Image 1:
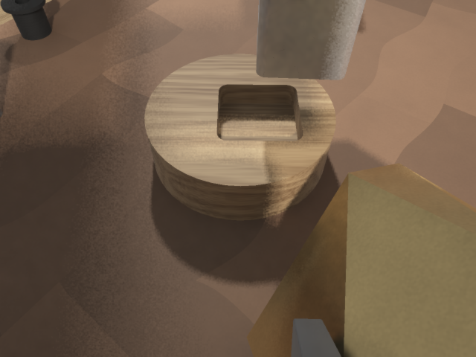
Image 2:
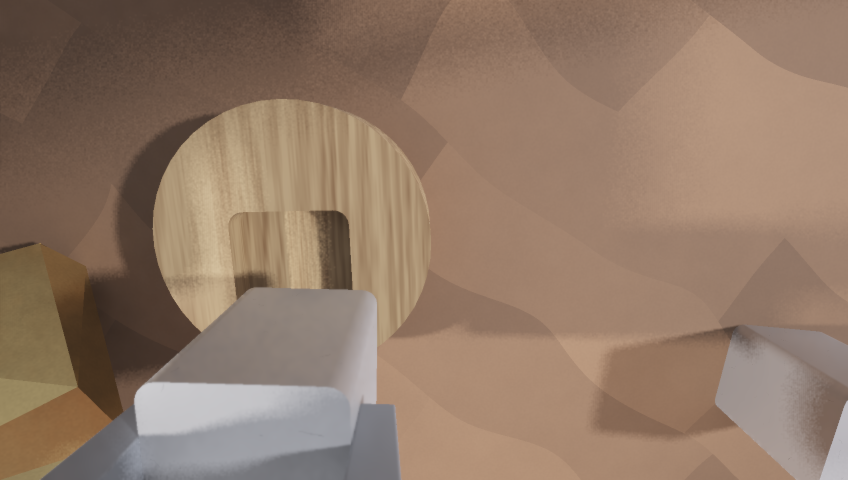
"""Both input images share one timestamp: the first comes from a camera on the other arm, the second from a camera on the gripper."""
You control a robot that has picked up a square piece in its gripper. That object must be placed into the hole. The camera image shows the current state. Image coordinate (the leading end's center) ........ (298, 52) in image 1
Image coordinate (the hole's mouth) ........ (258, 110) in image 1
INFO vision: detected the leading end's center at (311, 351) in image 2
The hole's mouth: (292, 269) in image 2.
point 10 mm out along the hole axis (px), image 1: (260, 90)
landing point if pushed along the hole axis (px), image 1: (291, 96)
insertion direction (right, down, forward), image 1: [-0.01, 0.61, 0.79]
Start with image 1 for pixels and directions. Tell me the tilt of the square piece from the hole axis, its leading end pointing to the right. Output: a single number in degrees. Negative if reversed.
0
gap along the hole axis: 20.6 mm
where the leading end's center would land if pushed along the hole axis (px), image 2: (328, 317)
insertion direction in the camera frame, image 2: [0.02, -0.22, 0.98]
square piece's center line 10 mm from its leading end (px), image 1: (302, 27)
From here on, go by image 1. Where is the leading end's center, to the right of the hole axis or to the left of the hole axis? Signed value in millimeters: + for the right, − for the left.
12.6
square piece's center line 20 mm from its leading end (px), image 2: (287, 398)
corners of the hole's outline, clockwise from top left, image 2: (226, 212), (348, 209), (354, 324), (239, 326)
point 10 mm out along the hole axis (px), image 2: (281, 281)
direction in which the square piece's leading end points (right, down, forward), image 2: [0.01, -0.22, 0.98]
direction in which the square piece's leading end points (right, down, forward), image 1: [-0.01, 0.61, 0.79]
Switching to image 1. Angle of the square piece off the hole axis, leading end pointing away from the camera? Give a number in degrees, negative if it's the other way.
0
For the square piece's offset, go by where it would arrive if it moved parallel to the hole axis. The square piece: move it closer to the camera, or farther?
Closer
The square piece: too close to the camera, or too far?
Too far
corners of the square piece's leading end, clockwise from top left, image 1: (257, 28), (336, 30), (346, 80), (255, 77)
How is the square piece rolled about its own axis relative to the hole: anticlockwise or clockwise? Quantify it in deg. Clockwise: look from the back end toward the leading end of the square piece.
3° clockwise
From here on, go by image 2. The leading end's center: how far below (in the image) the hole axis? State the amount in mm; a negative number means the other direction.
13.7
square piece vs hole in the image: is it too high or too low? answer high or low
low
